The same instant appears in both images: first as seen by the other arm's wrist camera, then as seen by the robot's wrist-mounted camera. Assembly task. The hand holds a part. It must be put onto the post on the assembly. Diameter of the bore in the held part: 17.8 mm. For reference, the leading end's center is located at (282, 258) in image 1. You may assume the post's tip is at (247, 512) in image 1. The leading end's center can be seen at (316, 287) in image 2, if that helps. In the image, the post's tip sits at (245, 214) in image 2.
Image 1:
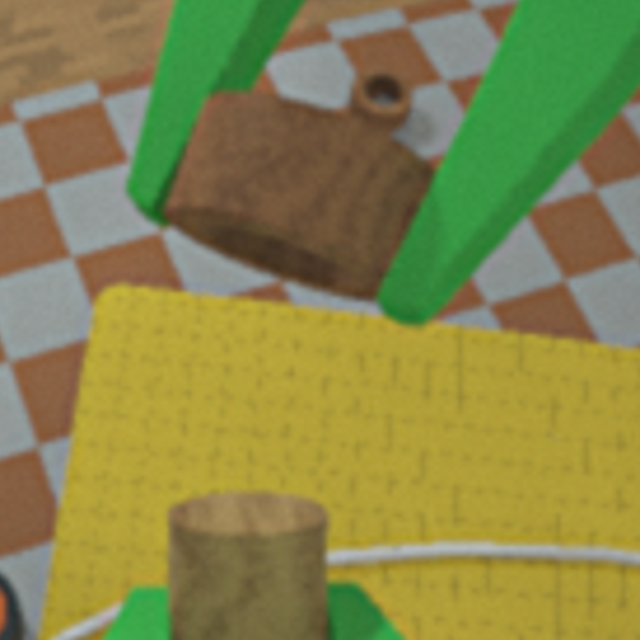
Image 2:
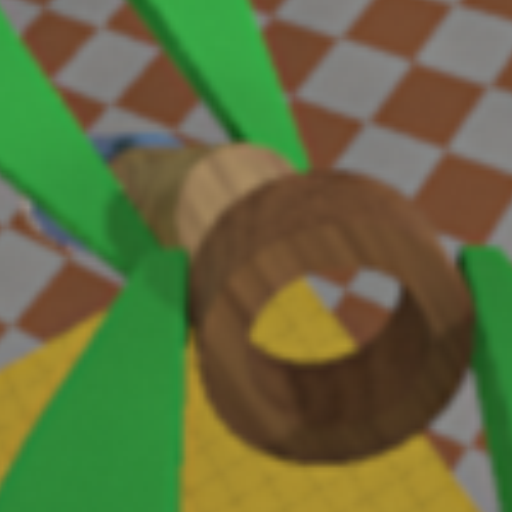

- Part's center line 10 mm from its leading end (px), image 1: (312, 171)
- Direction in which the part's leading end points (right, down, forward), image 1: [-0.34, 0.94, -0.04]
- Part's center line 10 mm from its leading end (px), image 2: (333, 335)
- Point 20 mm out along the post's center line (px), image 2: (304, 222)
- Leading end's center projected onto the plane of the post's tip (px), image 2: (236, 267)
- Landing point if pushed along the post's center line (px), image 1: (284, 499)

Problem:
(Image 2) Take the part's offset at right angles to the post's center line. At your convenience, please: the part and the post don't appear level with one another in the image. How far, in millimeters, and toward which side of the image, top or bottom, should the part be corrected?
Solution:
Toward the top, 6.5 mm

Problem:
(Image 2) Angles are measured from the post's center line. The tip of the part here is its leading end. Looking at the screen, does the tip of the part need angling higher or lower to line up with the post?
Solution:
Lower

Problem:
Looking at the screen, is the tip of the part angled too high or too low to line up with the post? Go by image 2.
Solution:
Too high

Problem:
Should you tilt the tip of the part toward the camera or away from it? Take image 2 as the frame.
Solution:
toward

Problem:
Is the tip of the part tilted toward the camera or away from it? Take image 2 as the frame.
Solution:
away
